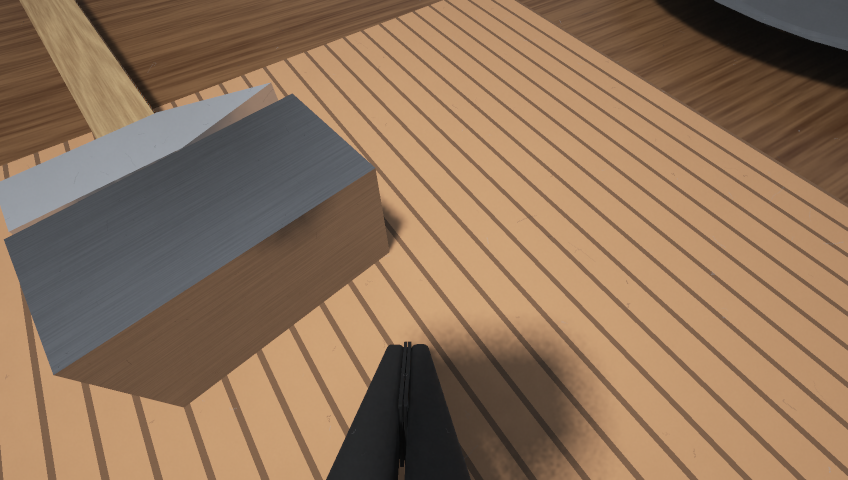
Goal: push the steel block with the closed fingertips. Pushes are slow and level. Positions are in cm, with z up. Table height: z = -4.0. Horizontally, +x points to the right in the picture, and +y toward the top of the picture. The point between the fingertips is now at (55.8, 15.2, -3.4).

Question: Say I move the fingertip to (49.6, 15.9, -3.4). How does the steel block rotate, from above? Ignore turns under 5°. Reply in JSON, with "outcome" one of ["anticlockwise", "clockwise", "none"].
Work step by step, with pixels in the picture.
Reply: The push goes from (408, 366) to (214, 345).
In the picture, it goes mostly left.
The center of mass is at (239, 247). Projected to the push's height, it's at (260, 271).
The push's line passes below the center of mass.
Pushing left, below the center of mass, turns it clockwise.
Answer: {"outcome": "clockwise"}
